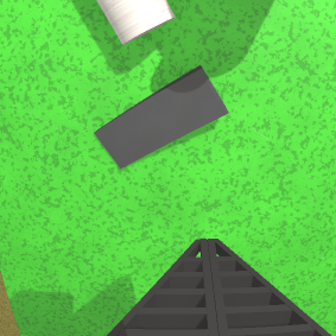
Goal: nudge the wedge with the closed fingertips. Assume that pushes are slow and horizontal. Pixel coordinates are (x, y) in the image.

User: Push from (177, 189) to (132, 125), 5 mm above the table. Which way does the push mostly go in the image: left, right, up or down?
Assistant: up

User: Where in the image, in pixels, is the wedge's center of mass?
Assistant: (171, 112)

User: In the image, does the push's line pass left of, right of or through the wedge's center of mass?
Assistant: Left of it

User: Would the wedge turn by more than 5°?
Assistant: Yes
